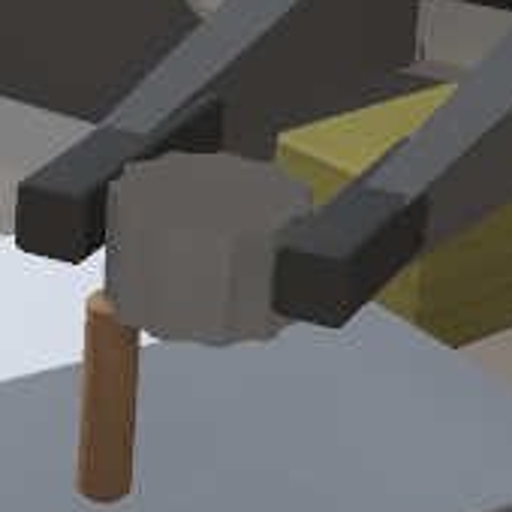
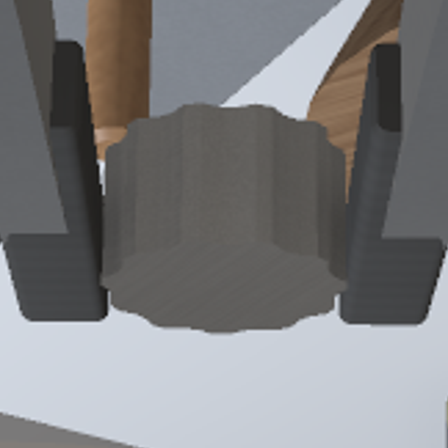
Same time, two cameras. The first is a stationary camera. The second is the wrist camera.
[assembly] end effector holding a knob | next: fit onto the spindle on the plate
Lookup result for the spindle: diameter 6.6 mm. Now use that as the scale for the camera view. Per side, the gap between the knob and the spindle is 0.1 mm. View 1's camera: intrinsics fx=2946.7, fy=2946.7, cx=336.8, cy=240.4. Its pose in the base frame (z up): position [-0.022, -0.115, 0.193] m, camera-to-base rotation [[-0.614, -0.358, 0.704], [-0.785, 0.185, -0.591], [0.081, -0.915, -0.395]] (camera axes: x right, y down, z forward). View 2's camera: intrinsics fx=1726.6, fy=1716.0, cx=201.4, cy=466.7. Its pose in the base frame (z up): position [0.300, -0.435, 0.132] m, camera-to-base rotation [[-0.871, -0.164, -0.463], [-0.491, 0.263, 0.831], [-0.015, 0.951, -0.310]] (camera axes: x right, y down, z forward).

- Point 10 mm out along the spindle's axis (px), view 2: (111, 242)
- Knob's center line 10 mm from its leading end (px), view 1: (209, 222)
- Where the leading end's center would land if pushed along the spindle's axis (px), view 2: (225, 146)
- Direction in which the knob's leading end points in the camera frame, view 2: [0.01, -0.96, 0.29]
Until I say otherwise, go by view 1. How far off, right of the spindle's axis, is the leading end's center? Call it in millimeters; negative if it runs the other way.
10.5
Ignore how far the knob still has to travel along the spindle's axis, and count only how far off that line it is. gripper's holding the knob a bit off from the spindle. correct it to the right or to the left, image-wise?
to the left
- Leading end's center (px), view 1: (205, 301)
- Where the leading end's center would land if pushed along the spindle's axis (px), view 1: (204, 312)
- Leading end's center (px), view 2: (225, 160)
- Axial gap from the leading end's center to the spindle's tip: 1.5 mm
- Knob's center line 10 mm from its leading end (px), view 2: (224, 253)
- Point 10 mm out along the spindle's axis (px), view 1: (119, 216)
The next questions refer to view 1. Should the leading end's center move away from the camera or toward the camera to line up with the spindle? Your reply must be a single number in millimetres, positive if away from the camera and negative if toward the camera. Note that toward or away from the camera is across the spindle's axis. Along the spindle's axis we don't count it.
3.3
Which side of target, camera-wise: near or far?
Near.
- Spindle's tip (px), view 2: (115, 151)
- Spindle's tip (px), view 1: (114, 295)
